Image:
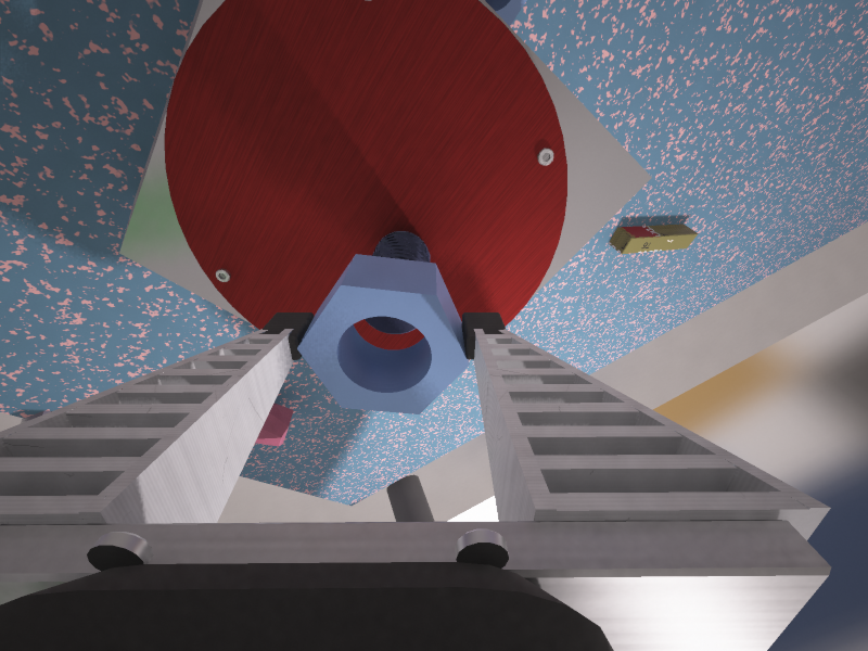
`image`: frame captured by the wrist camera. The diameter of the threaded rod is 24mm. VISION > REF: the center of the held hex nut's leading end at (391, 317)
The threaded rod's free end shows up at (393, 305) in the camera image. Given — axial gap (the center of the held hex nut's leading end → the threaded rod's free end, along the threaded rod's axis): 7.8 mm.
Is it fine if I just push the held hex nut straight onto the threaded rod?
Yes. It's lined up and straight, so push it straight on.
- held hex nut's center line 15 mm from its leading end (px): (386, 345)
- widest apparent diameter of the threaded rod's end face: 67 px
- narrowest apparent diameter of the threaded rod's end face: 59 px
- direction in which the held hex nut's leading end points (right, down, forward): [-0.01, -0.52, 0.85]
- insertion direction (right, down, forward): [-0.01, -0.52, 0.85]
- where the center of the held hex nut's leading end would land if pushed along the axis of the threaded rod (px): (393, 305)
